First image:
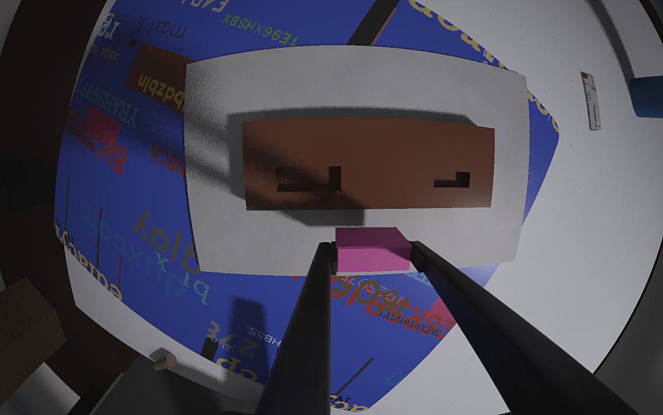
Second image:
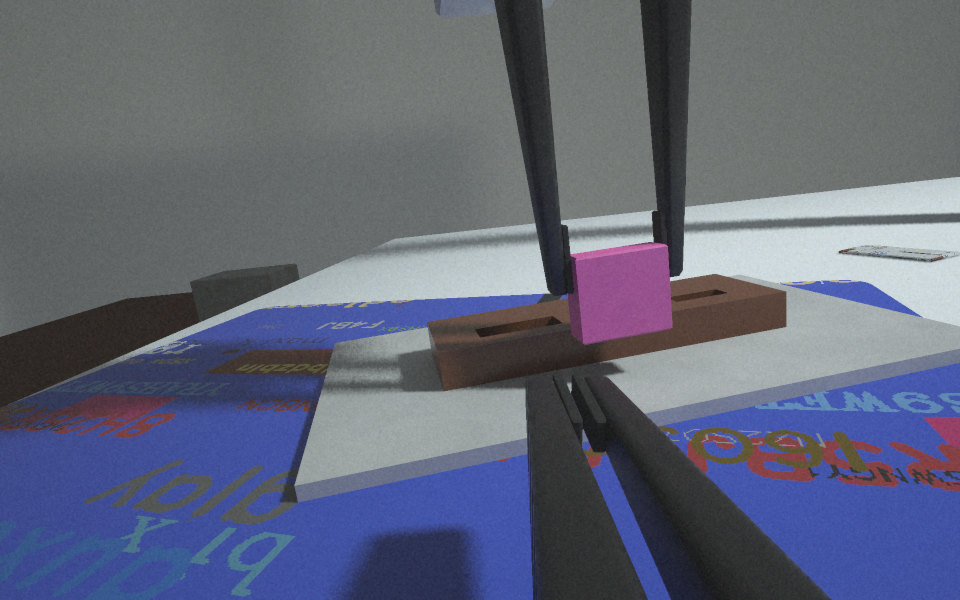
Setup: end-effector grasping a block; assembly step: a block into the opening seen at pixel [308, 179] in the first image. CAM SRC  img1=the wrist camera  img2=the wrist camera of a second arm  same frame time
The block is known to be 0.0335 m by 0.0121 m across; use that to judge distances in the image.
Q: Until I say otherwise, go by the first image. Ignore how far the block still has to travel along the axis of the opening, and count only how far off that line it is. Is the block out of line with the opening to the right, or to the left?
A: right

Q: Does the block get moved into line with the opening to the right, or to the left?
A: left

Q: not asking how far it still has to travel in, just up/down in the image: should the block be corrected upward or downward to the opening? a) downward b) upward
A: b

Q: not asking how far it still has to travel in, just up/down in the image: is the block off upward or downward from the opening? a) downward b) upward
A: a
